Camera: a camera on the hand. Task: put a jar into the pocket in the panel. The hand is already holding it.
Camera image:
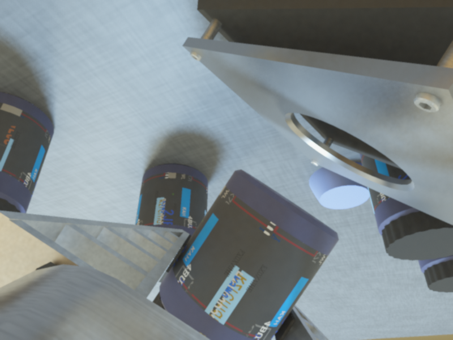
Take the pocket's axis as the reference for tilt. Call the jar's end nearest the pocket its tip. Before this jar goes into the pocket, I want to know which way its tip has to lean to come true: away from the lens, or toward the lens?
Away from the lens

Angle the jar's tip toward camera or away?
away

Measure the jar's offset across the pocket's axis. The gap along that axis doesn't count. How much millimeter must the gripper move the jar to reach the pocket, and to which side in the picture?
10 mm to the right
